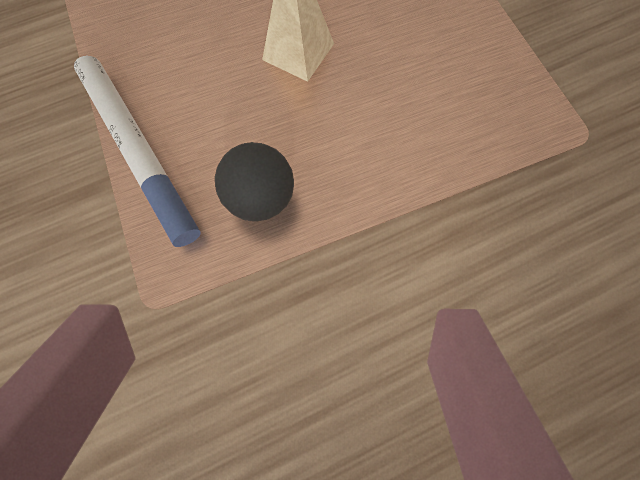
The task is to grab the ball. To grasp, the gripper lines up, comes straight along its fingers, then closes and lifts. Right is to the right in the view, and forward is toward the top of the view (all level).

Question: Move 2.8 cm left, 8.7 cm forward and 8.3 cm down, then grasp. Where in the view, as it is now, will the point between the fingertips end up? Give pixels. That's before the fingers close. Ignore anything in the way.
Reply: [250, 162]

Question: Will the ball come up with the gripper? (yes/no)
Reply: yes

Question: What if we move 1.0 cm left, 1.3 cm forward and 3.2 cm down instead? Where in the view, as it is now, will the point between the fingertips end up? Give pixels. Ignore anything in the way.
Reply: [262, 293]

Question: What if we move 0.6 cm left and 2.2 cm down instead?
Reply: [265, 336]

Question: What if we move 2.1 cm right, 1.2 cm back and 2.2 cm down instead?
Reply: [367, 384]
